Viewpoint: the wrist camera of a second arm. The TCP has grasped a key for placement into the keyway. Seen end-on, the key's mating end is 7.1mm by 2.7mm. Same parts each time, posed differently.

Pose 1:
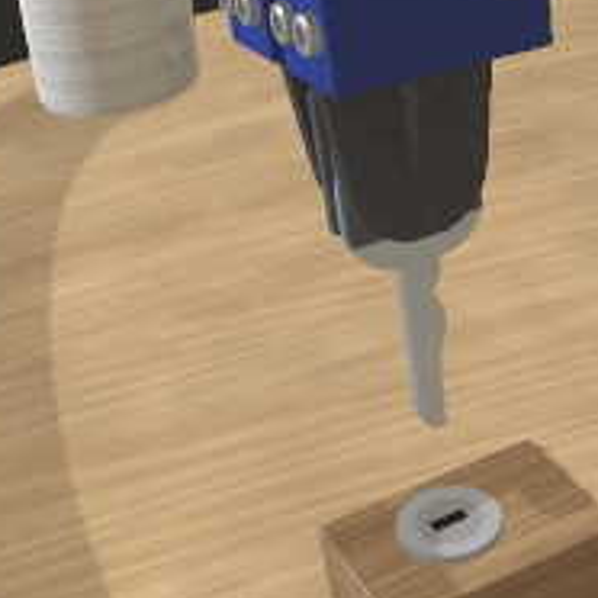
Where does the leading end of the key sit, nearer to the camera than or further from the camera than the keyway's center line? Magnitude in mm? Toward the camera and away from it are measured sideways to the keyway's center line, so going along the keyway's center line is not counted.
0.0 mm
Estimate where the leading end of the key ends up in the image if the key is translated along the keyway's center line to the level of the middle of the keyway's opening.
(449, 520)
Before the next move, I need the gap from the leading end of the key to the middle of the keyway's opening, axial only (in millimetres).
22.8 mm

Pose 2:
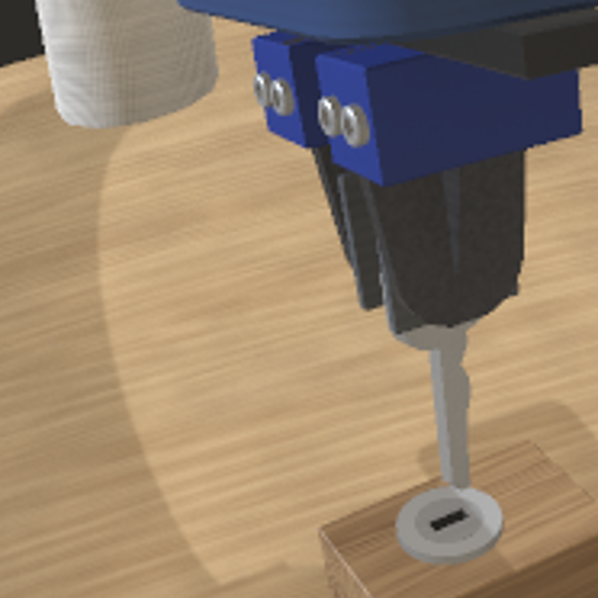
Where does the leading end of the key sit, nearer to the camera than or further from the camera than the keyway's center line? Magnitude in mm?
Further, 3.2 mm
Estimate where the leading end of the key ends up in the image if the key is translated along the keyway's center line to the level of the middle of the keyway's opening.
(463, 507)
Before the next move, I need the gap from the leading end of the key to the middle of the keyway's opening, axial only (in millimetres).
5.5 mm

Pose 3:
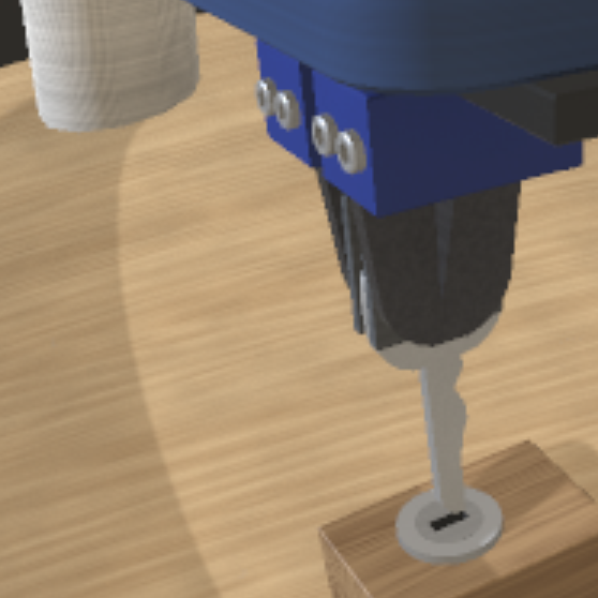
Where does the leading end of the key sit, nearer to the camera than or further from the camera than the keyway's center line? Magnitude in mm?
Nearer, 4.0 mm
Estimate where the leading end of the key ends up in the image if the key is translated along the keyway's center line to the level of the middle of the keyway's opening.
(459, 533)
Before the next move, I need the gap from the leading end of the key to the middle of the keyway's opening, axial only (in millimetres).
6.2 mm
